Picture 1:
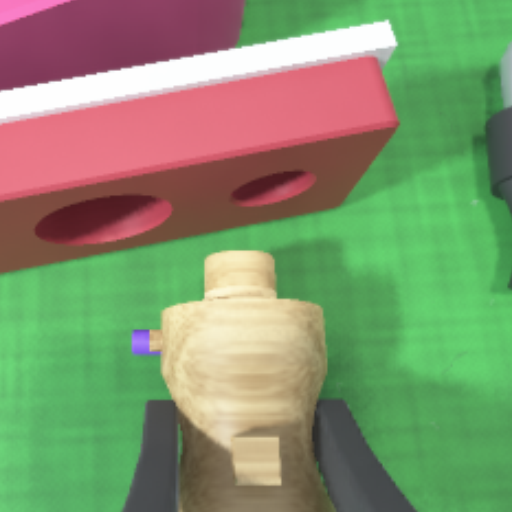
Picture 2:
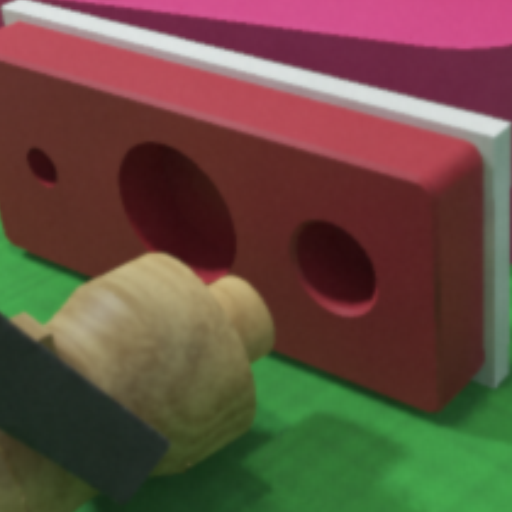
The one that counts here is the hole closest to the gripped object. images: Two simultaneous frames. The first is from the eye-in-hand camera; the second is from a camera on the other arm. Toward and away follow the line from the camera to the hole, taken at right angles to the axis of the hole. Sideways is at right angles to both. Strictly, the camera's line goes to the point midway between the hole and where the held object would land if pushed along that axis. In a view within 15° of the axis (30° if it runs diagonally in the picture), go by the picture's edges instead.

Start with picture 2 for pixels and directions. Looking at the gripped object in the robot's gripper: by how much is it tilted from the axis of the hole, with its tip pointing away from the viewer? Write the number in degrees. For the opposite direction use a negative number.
-7
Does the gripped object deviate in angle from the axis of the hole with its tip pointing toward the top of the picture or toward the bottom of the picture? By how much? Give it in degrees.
down, 8°
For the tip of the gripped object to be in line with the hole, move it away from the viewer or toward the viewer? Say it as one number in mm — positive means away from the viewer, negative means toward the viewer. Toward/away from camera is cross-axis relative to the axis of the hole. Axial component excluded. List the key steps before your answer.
Picture 2: tip at (247, 315), hole at (332, 268)
Picture 1: tip at (238, 258), hole at (272, 189)
Let g be the gap along the axis, d the offset away from picture 2's camera, and s the offset downward in picture 2
s ≈ -2.7 mm
In picture 2 it looks 16.2 mm out along the axis: 0.76 g + 0.64 d + 0.01 s = 16.2
In picture 1 it looks -10.6 mm across the axis (right is positive): -0.84 d + 0.54 s = -10.6
Solving: g = 12.2 mm, d = 10.9 mm
Answer: -10.9
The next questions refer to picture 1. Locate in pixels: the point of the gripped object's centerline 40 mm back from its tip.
(246, 457)
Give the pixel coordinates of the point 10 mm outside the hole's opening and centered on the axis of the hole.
(284, 233)
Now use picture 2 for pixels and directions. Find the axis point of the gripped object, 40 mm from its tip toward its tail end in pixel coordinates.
(37, 431)
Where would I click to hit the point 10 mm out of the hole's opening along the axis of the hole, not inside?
(296, 297)
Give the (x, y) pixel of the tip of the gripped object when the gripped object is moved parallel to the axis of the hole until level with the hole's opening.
(291, 280)
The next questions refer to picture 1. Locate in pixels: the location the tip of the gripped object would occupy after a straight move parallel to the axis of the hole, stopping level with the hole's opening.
(226, 206)
